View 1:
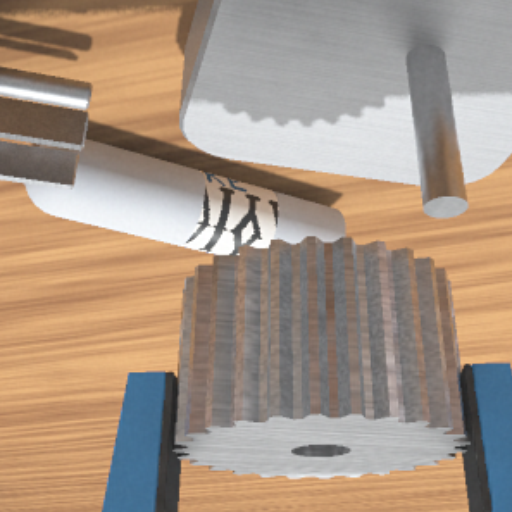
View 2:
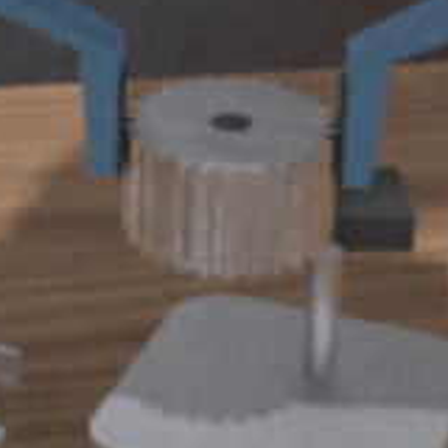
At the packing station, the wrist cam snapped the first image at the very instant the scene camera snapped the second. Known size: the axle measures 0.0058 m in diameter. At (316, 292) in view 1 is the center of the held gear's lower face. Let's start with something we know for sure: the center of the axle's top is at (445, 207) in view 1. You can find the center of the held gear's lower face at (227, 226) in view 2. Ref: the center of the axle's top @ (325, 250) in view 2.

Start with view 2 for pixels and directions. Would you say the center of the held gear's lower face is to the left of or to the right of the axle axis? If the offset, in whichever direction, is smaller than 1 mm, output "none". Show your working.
Leading end at (227, 226), axle at (325, 250)
Gap along the axis ≈ 7.8 mm
Pushed straight on, it lands at (225, 267)
Its miss has a component of 98.9 px to the left
Scale that way ≈ 5.86 px/mm
Offset = 98.9 / 5.86 = 16.9 mm
So: Left

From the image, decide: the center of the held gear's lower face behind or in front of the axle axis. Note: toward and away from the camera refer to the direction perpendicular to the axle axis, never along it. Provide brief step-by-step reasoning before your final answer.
View 2: leading end at (227, 226), axle at (325, 250)
View 1: leading end at (316, 292), axle at (445, 207)
Let g be the gap along the axis, d the offset away from view 2's camera, and s the offset to the right in view 2
s ≈ -16.9 mm
In view 2 it looks 2.9 mm out along the axis: 0.89 g + 0.46 d + 0.01 s = 2.9
In view 1 it looks 9.1 mm out along the axis: 0.88 g - 0.46 d + 0.09 s = 9.1
Solving: g = 7.7 mm, d = -8.3 mm
So: In front

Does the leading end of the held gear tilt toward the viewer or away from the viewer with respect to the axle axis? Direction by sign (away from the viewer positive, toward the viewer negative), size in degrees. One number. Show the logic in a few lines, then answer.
Leading end at (227, 226)
10 mm back along its center line: (229, 173)
If it were straight, that would be at (229, 172)
The difference has a component of 1.1 px toward the viewer
At about 2.62 px/mm, that's 1.1 / 2.62 = 0.4 mm
Its back end leans asin(0.4 / 10) = 2° that way, so its leading end points away from the viewer
So: 2

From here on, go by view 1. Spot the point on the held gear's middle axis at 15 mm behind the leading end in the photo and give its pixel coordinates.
(319, 410)

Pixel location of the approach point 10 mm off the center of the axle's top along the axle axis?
(455, 279)

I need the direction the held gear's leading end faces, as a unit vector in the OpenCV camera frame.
[-0.01, -0.82, 0.58]

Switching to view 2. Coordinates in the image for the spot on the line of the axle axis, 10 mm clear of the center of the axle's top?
(328, 198)

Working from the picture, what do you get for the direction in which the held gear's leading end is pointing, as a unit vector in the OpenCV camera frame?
[-0.02, 0.91, 0.41]

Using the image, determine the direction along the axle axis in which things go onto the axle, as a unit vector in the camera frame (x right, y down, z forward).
[-0.02, 0.93, 0.37]

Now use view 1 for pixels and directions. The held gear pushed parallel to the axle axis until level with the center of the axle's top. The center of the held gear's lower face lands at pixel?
(315, 238)
